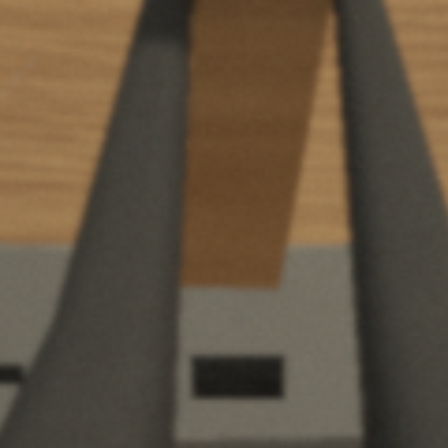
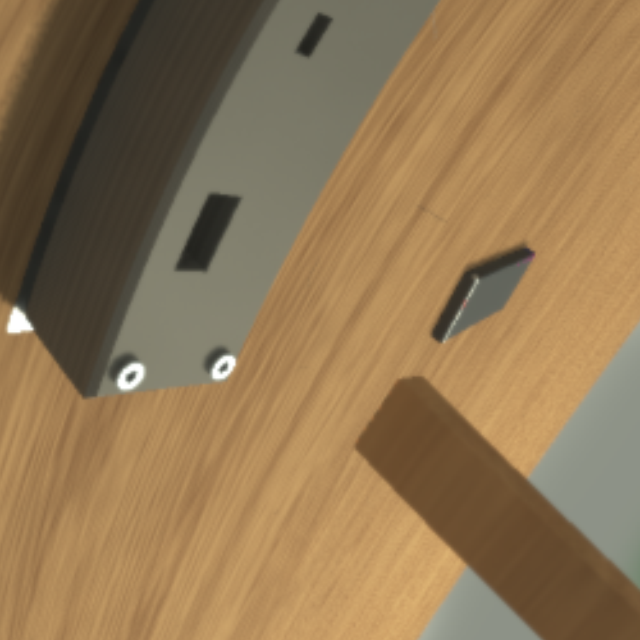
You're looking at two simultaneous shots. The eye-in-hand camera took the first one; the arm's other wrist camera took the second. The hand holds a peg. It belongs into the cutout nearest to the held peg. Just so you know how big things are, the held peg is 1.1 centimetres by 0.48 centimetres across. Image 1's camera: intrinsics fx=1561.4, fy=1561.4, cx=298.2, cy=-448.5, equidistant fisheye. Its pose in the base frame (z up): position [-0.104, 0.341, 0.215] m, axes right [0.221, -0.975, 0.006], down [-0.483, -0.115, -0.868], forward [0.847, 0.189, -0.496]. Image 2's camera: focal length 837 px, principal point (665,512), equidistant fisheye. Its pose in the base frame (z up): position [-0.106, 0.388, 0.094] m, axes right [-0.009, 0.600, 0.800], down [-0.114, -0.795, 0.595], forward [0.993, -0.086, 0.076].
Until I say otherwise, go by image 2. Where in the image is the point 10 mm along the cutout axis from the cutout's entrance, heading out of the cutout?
(245,269)

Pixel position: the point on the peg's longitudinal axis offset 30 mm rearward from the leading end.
(560,584)

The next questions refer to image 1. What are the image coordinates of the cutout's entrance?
(237,377)

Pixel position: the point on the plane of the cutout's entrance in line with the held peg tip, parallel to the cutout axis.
(237,389)

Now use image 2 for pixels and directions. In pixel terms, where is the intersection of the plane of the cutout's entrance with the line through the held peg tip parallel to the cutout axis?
(199,232)

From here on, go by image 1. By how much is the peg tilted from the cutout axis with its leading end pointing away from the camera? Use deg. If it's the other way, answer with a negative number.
-1.3

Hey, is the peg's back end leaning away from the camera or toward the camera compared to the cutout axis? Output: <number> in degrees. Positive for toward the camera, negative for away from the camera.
-1.3

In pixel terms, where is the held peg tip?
(229,270)

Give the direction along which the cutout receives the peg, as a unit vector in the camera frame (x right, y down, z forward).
[-0.01, 0.76, 0.65]

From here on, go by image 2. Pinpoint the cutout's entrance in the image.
(207,233)

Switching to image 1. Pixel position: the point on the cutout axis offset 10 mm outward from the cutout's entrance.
(235,352)

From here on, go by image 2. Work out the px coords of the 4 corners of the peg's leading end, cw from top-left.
(398,378), (416,376), (374,438), (355,442)

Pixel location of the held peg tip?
(385,409)

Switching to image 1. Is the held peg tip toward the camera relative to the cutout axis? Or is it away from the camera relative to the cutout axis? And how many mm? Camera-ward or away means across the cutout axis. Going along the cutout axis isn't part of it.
Toward, 2 mm

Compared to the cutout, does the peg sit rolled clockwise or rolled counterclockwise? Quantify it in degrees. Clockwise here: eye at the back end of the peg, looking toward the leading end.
Clockwise, 0.4 degrees

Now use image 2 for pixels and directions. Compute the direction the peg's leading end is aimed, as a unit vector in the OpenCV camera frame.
[-0.72, -0.69, 0.05]

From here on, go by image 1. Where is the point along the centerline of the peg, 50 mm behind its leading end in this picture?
(257,27)

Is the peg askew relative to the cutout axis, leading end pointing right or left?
Left
